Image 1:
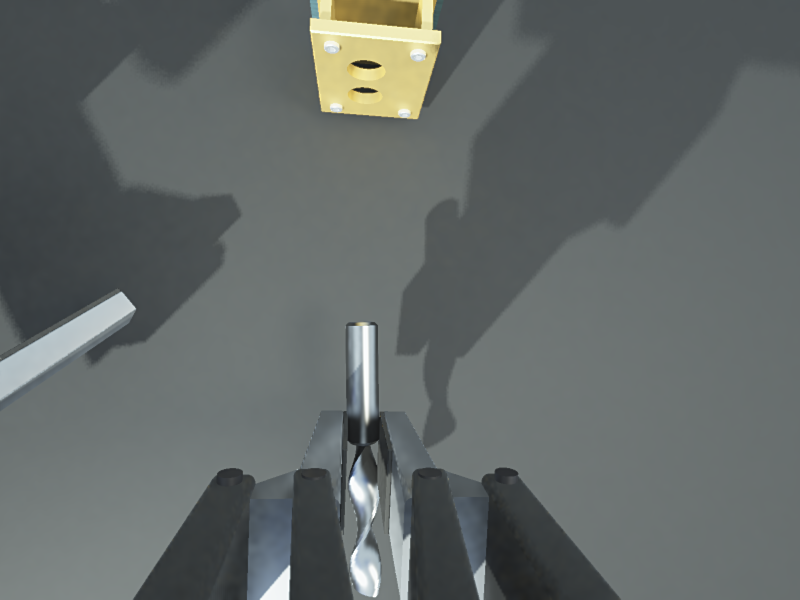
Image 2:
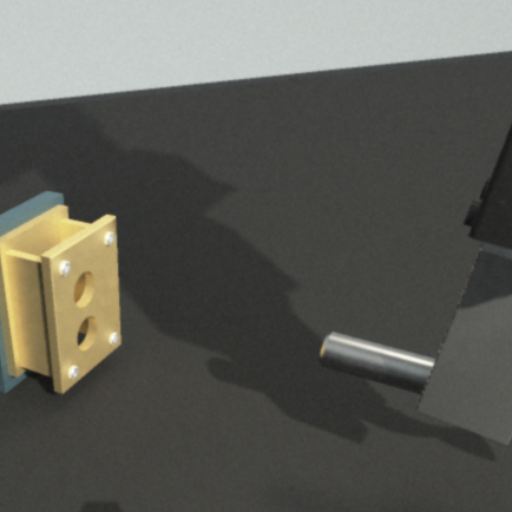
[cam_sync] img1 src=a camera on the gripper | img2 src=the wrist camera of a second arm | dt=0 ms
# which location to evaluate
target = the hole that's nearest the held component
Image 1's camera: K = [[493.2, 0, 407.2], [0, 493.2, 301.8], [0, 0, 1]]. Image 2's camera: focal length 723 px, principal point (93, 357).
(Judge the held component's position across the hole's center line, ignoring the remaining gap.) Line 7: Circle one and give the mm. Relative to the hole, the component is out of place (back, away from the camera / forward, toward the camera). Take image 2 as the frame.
Back, away from the camera, 0.9 mm
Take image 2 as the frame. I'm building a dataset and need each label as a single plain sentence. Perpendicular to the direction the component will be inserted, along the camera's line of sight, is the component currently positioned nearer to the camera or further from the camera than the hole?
It is positioned further from the camera.
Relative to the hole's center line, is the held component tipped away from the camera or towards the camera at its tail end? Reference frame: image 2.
Away
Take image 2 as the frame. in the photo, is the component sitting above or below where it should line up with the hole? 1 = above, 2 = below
1
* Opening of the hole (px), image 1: (366, 70)
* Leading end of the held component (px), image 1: (361, 322)
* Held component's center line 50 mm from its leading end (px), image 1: (364, 493)
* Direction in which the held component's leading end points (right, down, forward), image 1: [-0.02, -1.00, 0.01]
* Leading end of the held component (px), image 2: (324, 348)
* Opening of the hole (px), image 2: (84, 289)
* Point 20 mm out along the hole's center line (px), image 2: (138, 303)
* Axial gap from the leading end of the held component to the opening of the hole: 76.2 mm
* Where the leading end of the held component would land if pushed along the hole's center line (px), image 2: (87, 285)
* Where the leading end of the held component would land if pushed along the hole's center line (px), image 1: (371, 70)
